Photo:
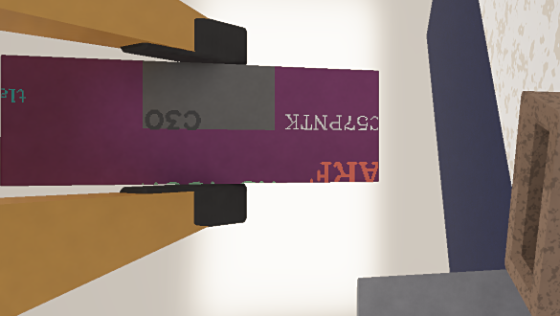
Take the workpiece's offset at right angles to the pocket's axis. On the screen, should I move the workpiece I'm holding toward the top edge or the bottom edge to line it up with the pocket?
bottom

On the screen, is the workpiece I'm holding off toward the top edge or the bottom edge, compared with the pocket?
top

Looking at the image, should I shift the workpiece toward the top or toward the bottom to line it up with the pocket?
Shift it toward the bottom of the image.

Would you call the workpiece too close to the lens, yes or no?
No

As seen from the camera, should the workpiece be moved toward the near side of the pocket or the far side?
near
